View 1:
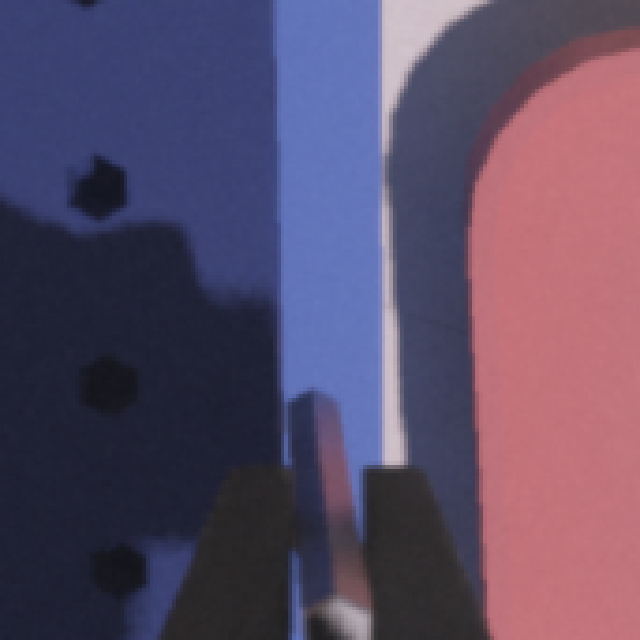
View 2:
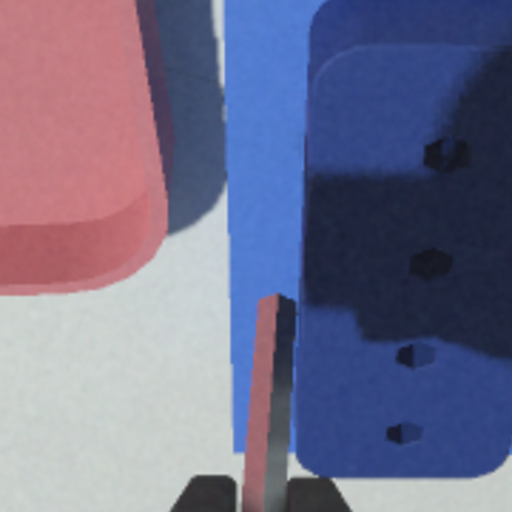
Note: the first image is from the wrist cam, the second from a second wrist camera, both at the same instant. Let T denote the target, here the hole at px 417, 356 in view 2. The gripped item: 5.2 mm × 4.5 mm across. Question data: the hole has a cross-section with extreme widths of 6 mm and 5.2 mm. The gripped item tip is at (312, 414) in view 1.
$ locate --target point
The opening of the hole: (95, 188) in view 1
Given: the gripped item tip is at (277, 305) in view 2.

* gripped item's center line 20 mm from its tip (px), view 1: (321, 492)
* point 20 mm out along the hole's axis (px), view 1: (63, 239)
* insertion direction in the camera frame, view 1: [-0.01, -0.38, 0.92]
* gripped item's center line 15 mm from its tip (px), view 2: (270, 412)
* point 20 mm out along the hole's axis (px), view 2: (431, 490)
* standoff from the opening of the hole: 6.9 mm
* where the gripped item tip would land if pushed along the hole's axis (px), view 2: (277, 261)
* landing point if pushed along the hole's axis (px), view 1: (313, 391)
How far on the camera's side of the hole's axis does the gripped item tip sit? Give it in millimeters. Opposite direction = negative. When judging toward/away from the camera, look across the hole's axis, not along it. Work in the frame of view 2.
20.6
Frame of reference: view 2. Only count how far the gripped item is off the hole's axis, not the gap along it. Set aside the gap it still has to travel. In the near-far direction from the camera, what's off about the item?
It's too near the camera.
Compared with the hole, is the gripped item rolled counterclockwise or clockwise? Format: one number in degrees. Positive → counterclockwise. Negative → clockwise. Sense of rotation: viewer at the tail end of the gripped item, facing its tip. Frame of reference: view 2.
0
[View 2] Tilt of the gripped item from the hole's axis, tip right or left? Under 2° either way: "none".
right
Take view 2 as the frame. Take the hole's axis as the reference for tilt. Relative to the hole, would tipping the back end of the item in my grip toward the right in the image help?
Yes
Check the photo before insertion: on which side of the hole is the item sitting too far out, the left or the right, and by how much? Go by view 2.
The left, 17.0 mm
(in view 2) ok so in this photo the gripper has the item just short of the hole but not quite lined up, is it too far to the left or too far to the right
too far to the left
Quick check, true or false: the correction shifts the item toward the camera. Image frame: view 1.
True
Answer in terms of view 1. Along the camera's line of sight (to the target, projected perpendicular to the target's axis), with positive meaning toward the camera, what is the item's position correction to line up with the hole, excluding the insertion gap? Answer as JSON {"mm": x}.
{"mm": 12.3}
